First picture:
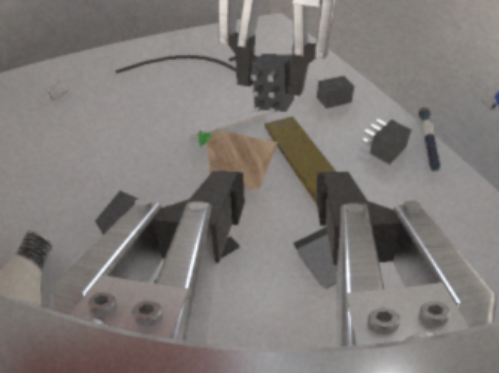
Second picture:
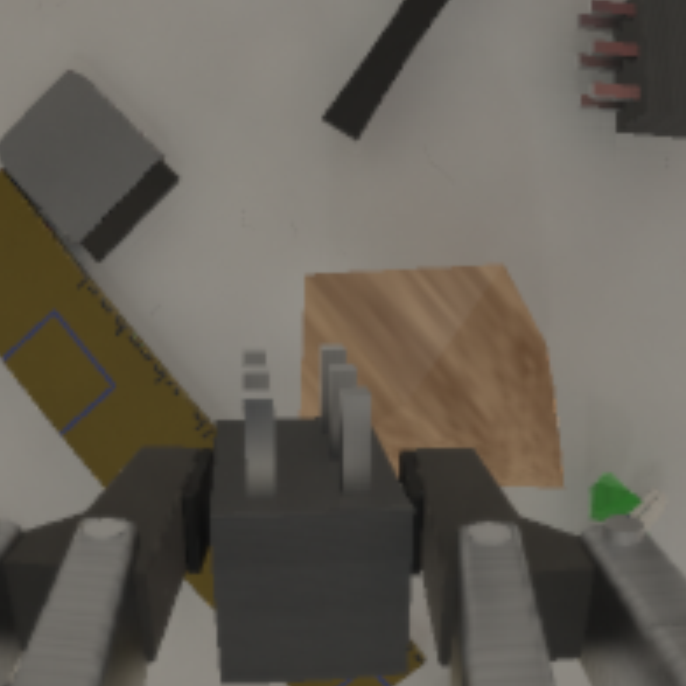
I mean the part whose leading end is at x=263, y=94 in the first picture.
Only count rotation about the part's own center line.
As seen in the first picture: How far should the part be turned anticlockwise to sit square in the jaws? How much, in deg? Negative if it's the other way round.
-7

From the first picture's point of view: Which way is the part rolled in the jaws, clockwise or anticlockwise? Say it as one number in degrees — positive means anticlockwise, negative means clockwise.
7

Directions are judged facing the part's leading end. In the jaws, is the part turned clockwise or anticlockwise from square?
anticlockwise

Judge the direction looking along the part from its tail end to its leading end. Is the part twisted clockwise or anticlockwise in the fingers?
clockwise
